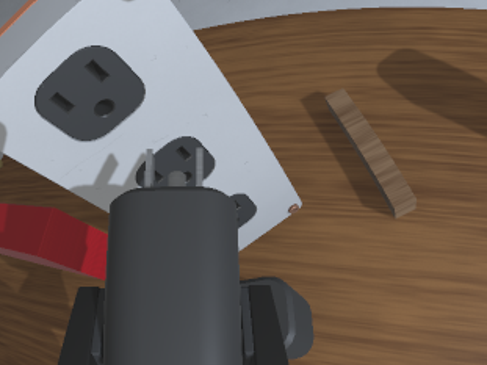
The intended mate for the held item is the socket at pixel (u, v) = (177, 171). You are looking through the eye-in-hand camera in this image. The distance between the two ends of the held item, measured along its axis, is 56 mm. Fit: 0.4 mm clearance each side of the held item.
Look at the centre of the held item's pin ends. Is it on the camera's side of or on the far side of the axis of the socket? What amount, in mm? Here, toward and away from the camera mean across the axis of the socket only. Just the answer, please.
28.6 mm to the camera's side

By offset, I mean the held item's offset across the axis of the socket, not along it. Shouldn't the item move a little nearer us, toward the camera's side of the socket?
No

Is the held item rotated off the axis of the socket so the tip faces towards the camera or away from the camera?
Towards

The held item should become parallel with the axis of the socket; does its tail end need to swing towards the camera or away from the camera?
Towards

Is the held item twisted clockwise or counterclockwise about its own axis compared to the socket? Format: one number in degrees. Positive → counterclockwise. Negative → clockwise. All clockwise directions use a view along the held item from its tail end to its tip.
-27

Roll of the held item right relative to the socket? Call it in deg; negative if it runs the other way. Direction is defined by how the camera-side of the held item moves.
27

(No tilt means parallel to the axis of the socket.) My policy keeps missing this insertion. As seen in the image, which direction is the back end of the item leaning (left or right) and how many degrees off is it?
Left, 27 degrees
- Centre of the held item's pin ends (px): (175, 163)
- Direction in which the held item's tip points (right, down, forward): [-0.02, -0.96, 0.26]
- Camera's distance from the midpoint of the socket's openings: 14.6 cm
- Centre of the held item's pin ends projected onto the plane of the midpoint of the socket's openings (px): (148, 119)
